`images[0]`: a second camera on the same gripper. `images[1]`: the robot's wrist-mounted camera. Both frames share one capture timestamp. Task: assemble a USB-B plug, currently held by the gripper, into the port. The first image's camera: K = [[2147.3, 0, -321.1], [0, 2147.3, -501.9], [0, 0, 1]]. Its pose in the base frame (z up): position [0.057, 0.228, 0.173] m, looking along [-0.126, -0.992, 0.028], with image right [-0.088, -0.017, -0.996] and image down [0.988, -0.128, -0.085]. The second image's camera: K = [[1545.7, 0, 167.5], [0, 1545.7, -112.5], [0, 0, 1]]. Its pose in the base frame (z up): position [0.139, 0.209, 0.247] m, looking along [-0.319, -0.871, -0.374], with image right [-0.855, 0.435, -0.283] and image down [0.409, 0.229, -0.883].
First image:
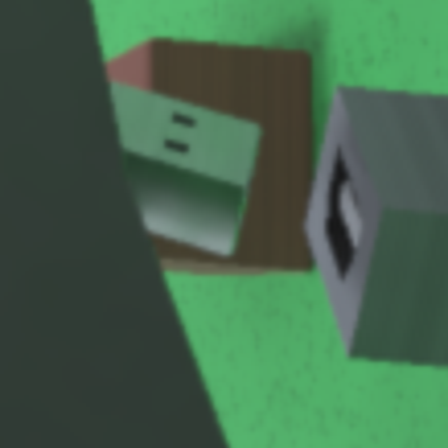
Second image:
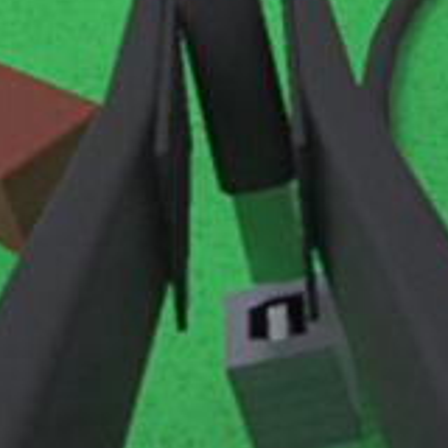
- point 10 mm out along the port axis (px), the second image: (255, 255)
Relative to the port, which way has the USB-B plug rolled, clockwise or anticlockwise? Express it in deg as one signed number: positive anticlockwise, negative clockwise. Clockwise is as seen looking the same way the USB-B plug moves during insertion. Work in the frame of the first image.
0
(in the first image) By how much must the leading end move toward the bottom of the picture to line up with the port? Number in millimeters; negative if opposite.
1.0
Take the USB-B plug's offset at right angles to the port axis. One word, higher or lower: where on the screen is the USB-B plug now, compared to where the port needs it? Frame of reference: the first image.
higher
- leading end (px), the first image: (246, 195)
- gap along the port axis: 8.2 mm
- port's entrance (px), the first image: (341, 218)
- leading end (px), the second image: (282, 272)
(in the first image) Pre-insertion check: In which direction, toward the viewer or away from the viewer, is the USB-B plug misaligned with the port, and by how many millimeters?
Toward the viewer, 3.3 mm
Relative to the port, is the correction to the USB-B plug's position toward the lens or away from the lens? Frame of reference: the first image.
Away from the lens
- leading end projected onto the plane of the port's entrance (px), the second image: (298, 323)
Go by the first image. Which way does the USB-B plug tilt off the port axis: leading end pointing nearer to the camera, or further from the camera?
nearer
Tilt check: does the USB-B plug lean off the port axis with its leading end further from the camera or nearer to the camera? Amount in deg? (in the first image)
13° nearer
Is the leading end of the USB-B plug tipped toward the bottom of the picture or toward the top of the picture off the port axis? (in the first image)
down
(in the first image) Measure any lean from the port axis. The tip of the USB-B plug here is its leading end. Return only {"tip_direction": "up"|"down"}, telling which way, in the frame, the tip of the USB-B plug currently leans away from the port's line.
{"tip_direction": "down"}
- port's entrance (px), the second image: (276, 318)
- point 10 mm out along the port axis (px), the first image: (211, 205)
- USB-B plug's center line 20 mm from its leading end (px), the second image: (245, 118)
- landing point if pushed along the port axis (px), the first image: (354, 205)
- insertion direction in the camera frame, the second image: [0.28, 0.88, 0.37]
